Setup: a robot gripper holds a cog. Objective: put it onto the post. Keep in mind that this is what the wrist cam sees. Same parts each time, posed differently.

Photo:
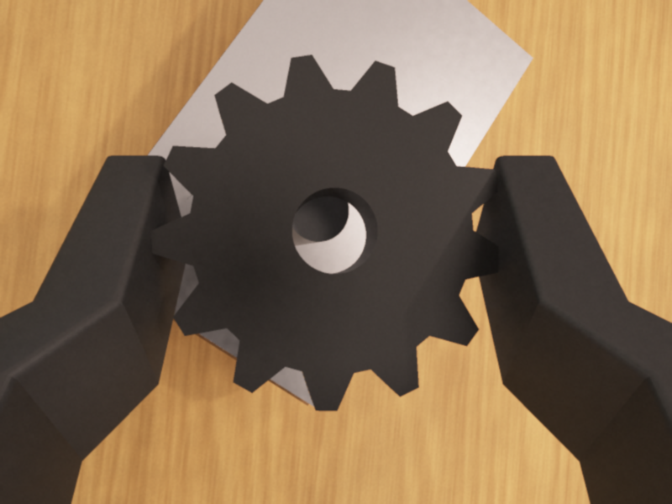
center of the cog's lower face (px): (327, 235)
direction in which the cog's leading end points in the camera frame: [-0.12, 0.04, 0.99]

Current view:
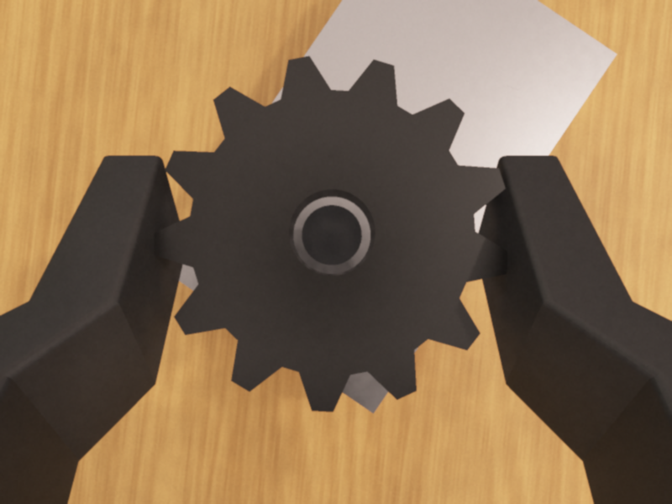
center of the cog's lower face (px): (332, 235)
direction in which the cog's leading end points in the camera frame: [0.00, 0.02, 1.00]

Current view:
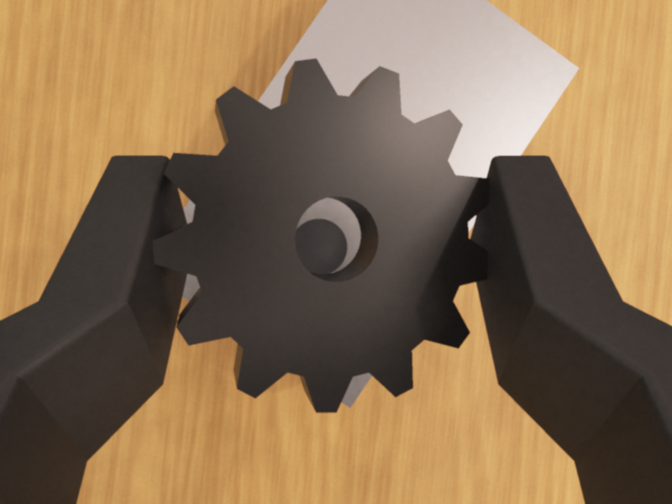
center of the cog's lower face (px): (323, 236)
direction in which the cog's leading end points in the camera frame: [-0.21, -0.07, 0.97]

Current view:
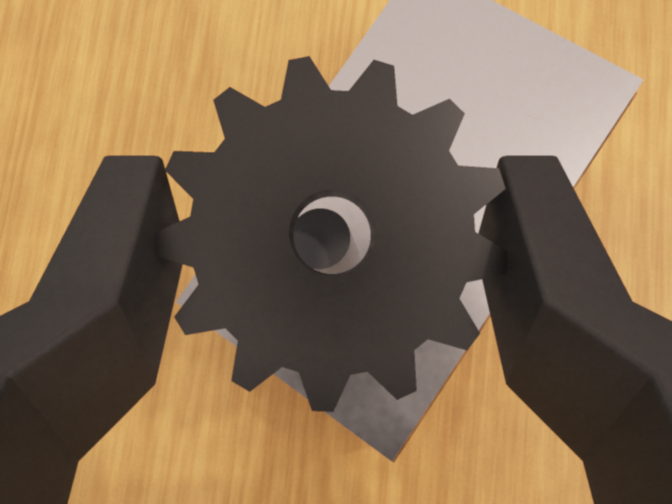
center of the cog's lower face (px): (332, 235)
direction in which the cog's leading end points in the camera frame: [0.00, 0.01, 1.00]

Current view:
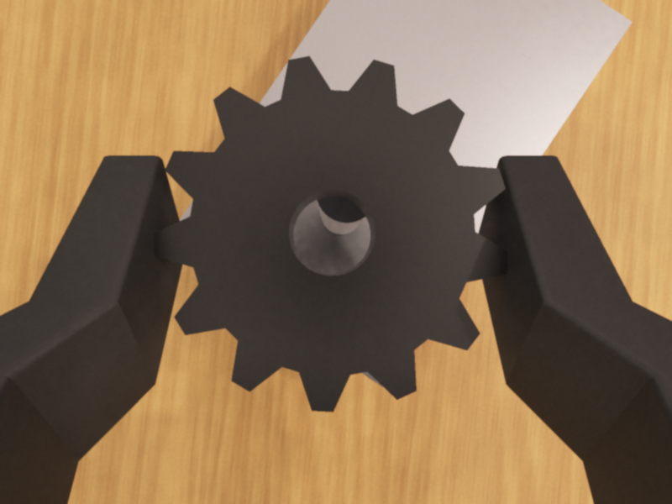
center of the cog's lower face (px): (332, 235)
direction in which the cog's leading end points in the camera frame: [0.00, 0.01, 1.00]
